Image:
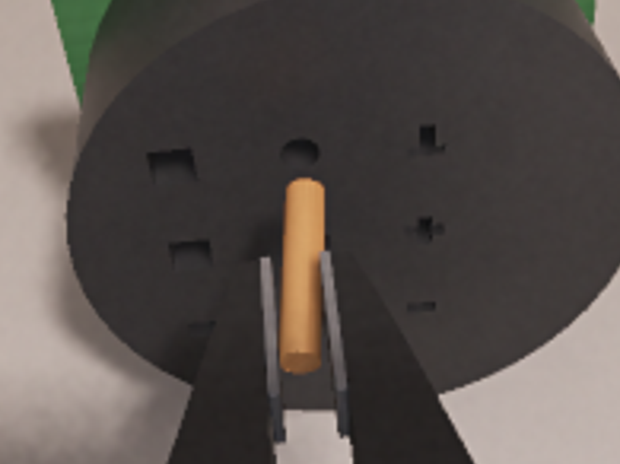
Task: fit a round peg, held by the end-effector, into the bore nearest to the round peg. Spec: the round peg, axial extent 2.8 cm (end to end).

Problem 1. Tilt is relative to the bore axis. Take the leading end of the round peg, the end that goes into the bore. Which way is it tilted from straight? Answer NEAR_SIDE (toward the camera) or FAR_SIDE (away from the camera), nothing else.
NEAR_SIDE
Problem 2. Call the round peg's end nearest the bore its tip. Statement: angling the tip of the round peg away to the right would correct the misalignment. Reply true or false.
false
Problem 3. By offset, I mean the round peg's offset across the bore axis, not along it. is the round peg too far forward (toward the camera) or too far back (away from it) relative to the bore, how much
too far forward, 1.8 mm
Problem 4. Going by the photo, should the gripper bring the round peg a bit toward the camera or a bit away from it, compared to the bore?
A bit away from the camera, 1.8 mm.
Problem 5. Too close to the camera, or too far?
Too close.
